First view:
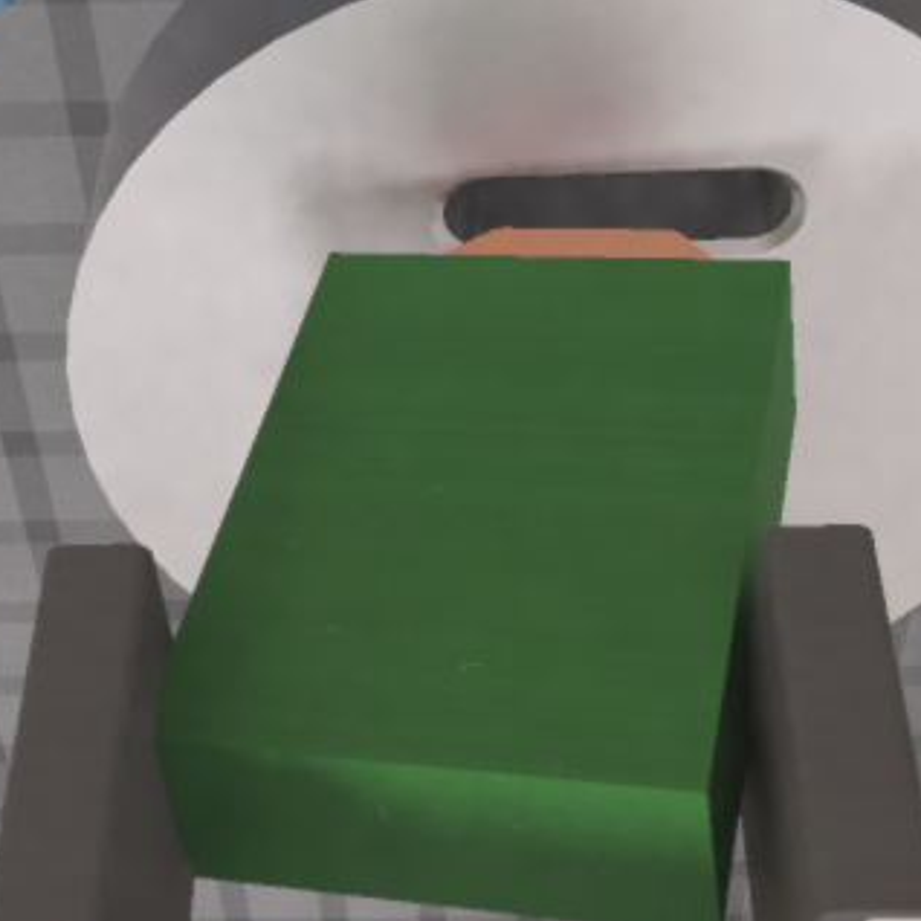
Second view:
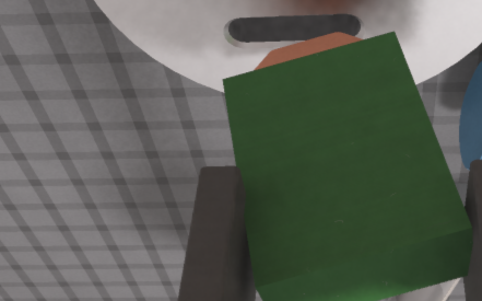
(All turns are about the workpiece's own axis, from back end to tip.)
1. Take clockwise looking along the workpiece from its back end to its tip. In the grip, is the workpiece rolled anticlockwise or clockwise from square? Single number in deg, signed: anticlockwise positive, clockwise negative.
7
